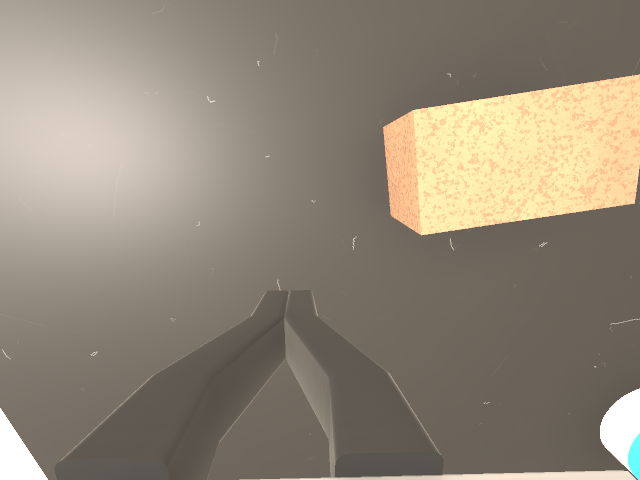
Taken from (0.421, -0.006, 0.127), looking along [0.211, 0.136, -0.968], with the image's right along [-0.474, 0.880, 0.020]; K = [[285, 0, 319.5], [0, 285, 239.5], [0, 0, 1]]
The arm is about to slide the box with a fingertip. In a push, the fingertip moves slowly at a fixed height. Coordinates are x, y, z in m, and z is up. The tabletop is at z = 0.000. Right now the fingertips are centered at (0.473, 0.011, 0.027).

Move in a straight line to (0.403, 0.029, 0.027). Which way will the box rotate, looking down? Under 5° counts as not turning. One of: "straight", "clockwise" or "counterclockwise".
clockwise
